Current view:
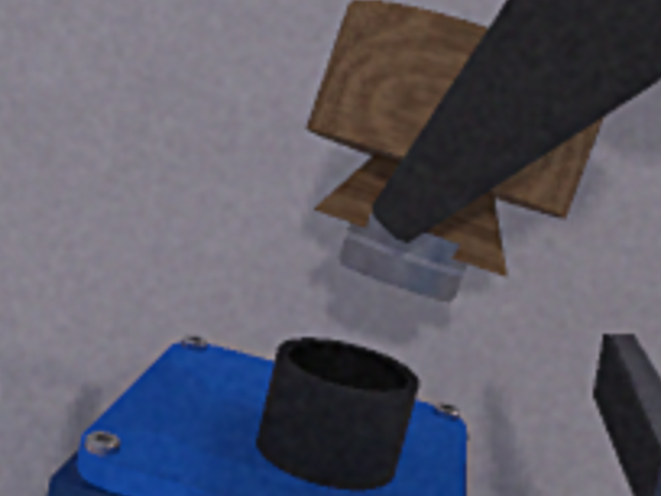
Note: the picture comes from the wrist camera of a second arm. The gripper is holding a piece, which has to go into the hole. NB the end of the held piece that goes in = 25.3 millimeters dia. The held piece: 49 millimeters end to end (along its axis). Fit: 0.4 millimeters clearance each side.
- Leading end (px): (395, 282)
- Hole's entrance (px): (348, 365)
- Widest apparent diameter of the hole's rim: 123 px
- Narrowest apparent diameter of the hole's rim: 39 px
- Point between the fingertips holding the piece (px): (424, 182)
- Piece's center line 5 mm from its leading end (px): (403, 259)
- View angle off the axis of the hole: 72°
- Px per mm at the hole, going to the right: 4.7
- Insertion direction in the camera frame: [-0.22, 0.94, 0.27]
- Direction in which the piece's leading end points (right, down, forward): [-0.33, 0.94, 0.12]
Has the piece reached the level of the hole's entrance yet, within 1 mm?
No
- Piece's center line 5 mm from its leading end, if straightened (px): (401, 258)
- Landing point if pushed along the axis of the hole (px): (371, 374)
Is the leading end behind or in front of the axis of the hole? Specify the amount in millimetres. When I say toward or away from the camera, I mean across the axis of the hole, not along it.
In front, 2.0 mm
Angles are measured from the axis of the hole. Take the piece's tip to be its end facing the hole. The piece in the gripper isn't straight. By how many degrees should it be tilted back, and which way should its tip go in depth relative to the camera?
10°, tip away from the camera
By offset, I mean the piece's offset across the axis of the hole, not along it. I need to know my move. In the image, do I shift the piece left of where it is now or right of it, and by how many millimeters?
Left of it, 5.1 mm
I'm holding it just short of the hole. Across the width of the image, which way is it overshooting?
To the right.
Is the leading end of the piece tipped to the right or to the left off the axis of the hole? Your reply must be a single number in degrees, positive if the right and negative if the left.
-5
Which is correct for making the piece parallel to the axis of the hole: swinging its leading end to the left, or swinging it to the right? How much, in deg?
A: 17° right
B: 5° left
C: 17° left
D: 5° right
D
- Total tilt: 11°
